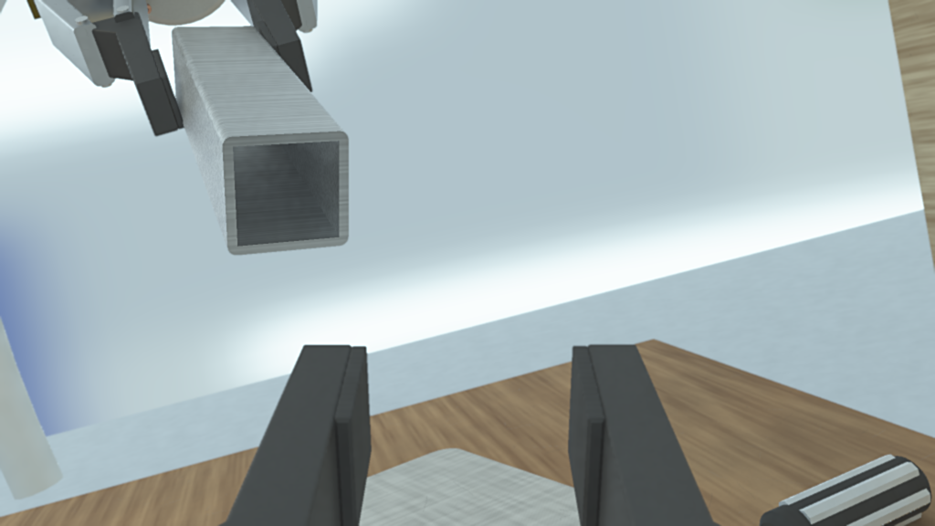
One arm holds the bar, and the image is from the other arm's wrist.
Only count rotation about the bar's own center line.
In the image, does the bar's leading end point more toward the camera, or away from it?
toward
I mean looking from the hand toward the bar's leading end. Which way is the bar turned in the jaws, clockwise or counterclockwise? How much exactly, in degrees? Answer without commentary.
counterclockwise, 14°
